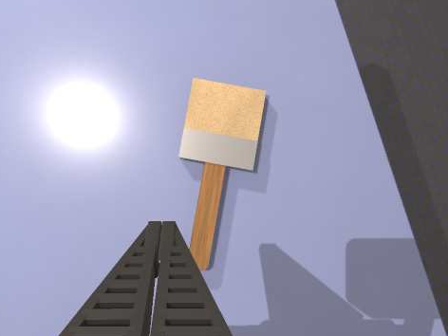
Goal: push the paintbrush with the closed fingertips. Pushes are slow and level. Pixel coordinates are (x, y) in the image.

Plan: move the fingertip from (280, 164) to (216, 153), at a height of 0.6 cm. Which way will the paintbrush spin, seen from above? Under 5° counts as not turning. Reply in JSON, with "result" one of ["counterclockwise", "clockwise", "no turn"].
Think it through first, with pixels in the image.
In the image, it goes mostly left.
The center of mass is at (216, 153).
The push's line passes through the center of mass.
Pushing left, through the center of mass, slides it with almost no turn.
Answer: {"result": "no turn"}
